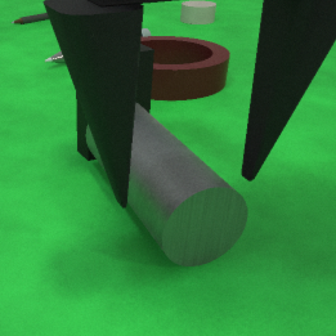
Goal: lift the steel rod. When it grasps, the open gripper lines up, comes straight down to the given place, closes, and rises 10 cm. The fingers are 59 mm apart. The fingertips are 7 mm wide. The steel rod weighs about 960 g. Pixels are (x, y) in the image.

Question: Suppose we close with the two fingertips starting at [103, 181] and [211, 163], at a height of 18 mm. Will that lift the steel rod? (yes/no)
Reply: yes
